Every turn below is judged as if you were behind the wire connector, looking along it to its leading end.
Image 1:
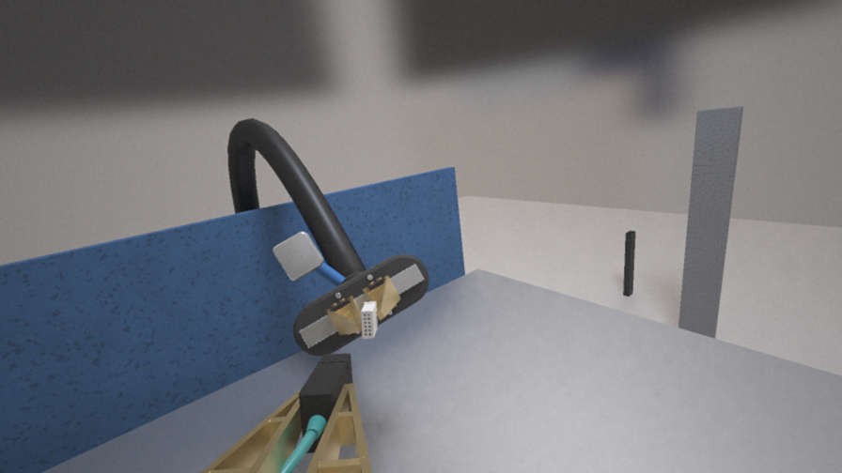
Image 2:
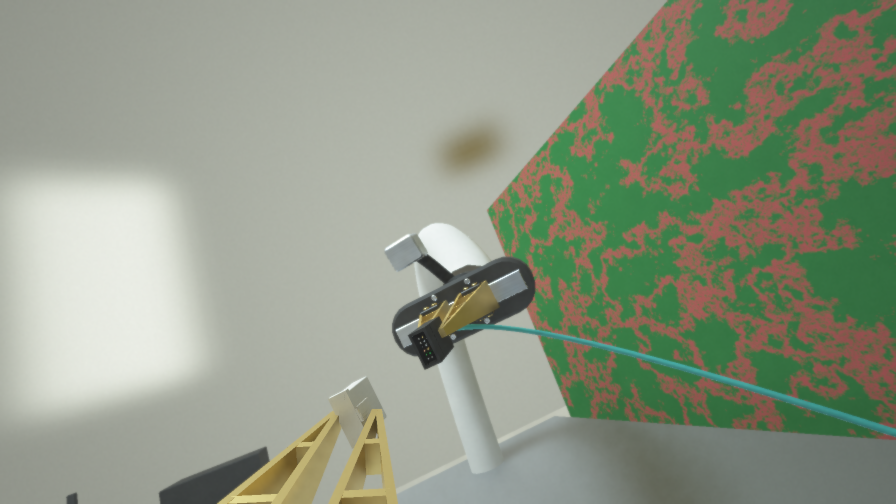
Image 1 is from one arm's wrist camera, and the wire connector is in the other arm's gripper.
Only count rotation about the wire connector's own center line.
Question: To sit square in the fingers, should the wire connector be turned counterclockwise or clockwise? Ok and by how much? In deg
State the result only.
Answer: Clockwise, 26.3°
